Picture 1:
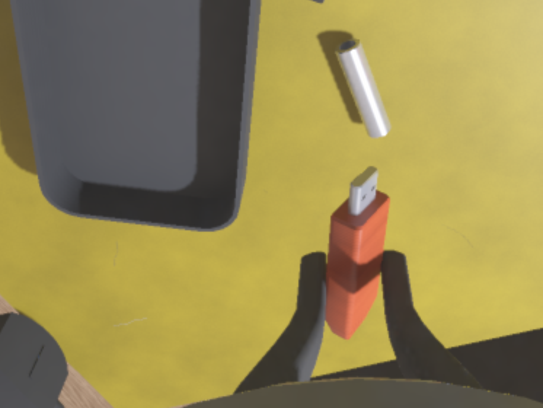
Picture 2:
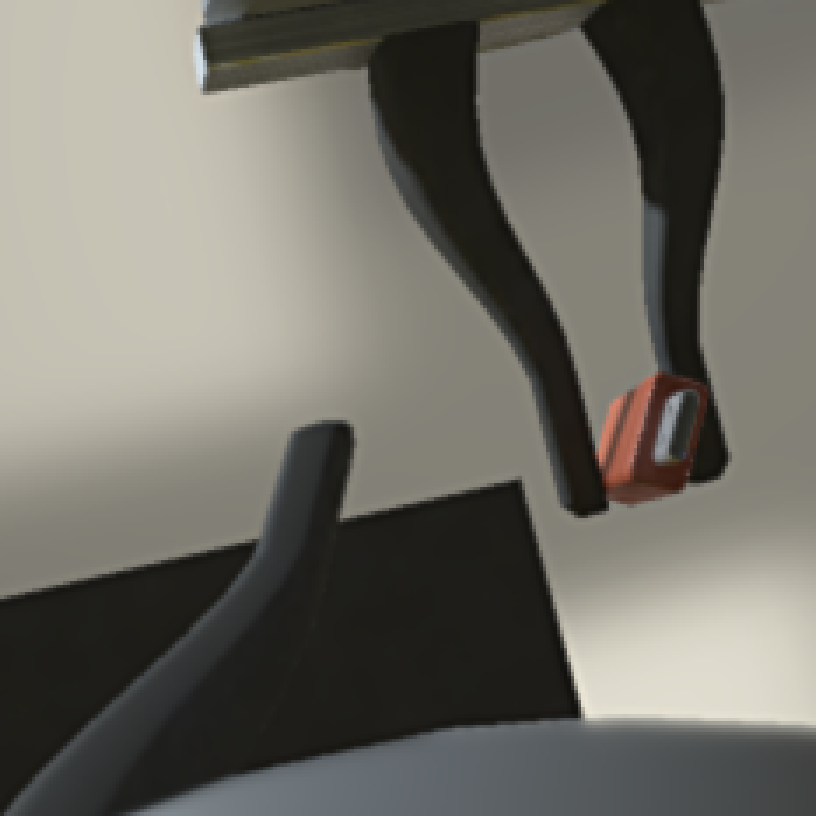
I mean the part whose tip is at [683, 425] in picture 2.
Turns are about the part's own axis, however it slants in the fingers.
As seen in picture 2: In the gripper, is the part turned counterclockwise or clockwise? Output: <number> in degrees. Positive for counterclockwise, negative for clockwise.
-31.9
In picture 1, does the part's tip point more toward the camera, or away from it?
toward
